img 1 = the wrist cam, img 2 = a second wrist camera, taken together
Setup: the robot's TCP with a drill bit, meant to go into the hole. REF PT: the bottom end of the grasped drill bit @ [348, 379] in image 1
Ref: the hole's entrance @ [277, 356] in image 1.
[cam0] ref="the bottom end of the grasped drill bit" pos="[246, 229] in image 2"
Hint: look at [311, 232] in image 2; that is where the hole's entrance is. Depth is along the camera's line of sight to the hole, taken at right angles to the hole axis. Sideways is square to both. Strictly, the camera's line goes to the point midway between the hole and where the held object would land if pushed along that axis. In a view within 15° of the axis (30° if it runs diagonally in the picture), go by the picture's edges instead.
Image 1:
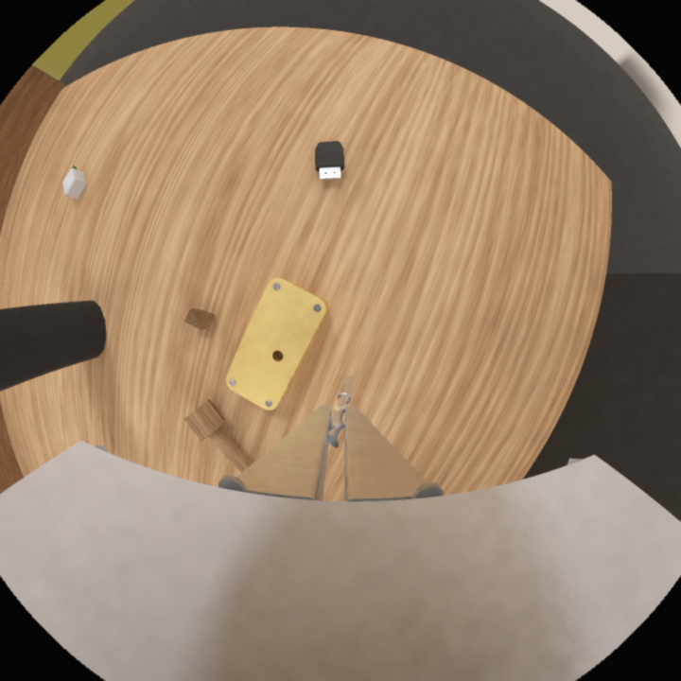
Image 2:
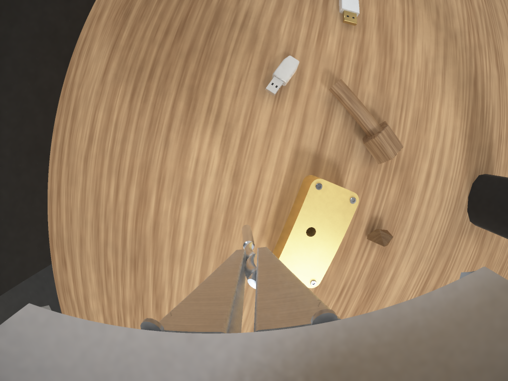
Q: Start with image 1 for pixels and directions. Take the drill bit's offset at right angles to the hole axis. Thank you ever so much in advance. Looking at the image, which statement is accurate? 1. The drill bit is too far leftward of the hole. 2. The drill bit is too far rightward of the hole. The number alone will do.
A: 2
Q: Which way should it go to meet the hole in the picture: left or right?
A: Left
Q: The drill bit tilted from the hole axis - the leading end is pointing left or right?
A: Right
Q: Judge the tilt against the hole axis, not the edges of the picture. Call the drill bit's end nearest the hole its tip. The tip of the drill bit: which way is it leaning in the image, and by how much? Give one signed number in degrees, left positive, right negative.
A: -5°
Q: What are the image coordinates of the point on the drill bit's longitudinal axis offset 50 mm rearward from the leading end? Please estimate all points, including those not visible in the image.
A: [338, 418]
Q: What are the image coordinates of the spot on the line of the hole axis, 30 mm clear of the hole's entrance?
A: [262, 369]
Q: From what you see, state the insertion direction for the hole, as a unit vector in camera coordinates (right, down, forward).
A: [0.02, -0.16, 0.99]
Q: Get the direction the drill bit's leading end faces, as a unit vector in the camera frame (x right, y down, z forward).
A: [0.11, -0.15, 0.98]
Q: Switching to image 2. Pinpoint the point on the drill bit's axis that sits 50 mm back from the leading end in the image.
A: [251, 264]
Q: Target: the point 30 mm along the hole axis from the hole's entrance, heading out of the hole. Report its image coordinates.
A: [322, 249]
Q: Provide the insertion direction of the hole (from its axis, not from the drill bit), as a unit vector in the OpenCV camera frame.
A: [0.02, -0.16, 0.99]
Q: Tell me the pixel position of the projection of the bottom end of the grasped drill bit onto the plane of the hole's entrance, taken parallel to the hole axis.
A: [247, 224]
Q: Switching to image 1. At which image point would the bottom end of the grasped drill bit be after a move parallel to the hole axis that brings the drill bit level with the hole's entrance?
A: [348, 375]
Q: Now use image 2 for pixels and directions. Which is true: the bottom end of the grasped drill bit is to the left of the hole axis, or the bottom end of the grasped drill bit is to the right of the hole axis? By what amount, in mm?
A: Left, 40 mm
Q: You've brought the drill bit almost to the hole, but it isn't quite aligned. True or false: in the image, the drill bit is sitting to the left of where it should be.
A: True
